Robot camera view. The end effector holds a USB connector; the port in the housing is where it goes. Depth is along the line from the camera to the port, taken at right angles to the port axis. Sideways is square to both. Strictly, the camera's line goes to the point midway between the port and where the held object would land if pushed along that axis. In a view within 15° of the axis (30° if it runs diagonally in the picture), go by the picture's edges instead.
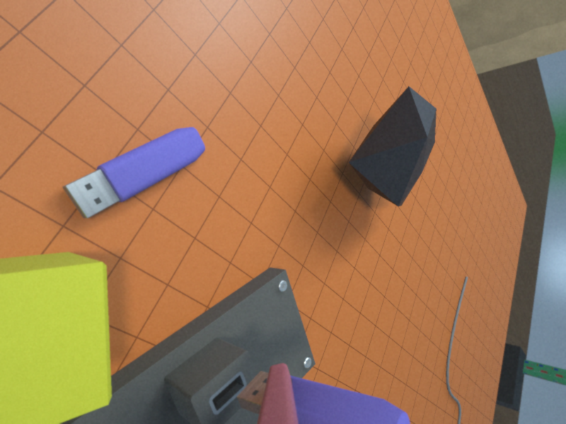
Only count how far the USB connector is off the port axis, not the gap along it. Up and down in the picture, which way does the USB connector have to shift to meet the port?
Down
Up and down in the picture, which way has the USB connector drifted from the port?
Up
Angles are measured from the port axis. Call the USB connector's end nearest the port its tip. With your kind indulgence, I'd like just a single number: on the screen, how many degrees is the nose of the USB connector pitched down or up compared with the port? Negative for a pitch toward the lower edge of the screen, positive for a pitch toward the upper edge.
-8°
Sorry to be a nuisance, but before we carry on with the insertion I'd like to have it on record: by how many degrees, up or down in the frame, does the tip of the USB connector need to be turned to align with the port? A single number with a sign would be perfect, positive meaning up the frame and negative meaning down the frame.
+8°
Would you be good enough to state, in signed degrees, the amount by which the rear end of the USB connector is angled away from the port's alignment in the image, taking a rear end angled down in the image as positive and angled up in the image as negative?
-8°
